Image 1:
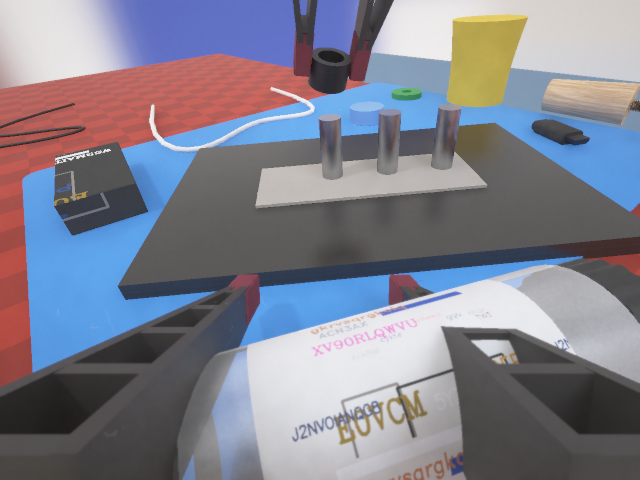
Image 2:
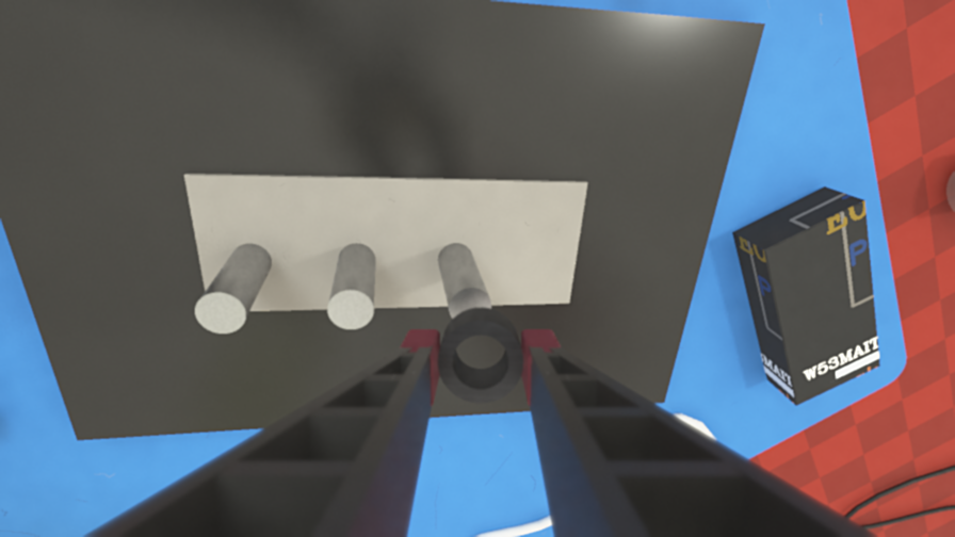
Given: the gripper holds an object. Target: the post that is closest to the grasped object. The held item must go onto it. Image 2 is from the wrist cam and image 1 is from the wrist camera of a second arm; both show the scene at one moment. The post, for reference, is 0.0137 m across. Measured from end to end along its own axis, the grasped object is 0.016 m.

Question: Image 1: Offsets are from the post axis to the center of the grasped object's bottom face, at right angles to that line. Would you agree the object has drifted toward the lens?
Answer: No
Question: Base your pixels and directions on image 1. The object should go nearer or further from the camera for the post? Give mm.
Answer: Nearer, 2.3 mm.
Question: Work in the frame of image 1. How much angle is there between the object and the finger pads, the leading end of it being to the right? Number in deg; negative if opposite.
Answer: 0
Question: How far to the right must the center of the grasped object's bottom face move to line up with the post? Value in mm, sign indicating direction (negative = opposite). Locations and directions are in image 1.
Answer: 0.5
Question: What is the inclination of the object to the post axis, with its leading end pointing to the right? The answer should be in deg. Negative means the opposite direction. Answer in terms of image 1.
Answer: -11
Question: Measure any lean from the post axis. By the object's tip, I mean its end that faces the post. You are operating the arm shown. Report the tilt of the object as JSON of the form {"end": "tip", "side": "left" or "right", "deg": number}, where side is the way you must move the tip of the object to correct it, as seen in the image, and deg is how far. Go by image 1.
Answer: {"end": "tip", "side": "right", "deg": 11}
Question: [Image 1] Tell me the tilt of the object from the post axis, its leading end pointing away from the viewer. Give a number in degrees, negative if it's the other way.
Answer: 15
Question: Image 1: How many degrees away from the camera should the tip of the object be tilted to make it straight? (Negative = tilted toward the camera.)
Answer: -15°
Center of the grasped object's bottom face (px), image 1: [327, 84]
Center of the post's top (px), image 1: [329, 117]
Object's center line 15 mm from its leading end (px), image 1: [331, 57]
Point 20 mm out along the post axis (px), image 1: [327, 82]
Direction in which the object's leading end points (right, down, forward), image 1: [-0.14, 0.63, 0.77]
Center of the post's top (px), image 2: [470, 307]
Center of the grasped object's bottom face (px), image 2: [480, 344]
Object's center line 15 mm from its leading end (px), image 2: [480, 361]
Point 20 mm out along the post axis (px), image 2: [480, 340]
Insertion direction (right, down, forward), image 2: [-0.17, -0.42, 0.89]
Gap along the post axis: 18.4 mm
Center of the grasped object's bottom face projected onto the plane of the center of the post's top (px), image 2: [471, 313]
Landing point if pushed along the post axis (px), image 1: [328, 116]
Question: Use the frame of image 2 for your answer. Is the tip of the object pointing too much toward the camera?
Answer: No
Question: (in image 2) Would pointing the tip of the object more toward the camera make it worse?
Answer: No
